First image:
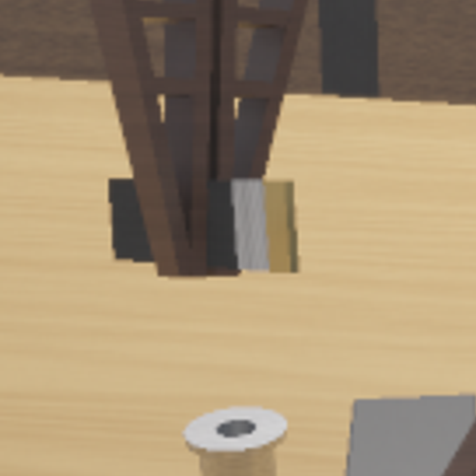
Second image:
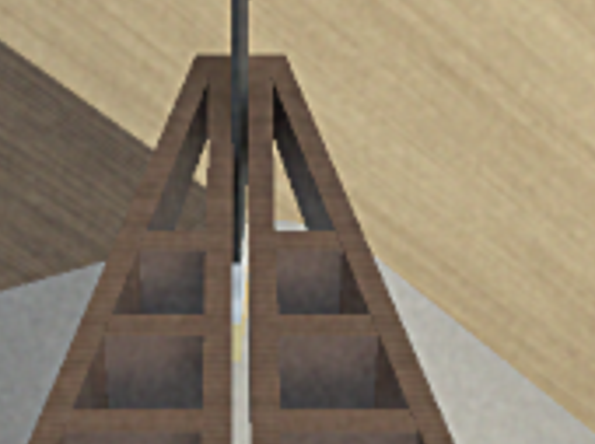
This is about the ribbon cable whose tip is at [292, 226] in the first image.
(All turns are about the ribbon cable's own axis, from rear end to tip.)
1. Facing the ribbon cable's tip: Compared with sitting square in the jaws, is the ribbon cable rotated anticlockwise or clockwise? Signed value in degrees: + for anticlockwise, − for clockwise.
4
